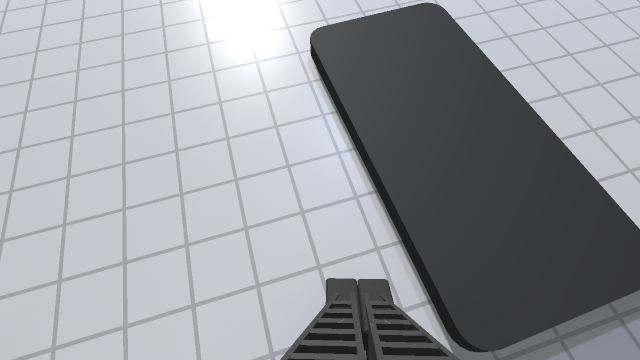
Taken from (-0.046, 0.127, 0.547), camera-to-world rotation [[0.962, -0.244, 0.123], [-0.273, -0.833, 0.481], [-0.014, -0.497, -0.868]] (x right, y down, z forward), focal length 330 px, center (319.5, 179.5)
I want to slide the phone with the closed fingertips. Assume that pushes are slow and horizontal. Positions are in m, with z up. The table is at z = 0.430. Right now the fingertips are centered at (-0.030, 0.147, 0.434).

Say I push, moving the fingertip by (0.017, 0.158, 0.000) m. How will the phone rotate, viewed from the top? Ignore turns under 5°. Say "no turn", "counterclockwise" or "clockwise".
no turn
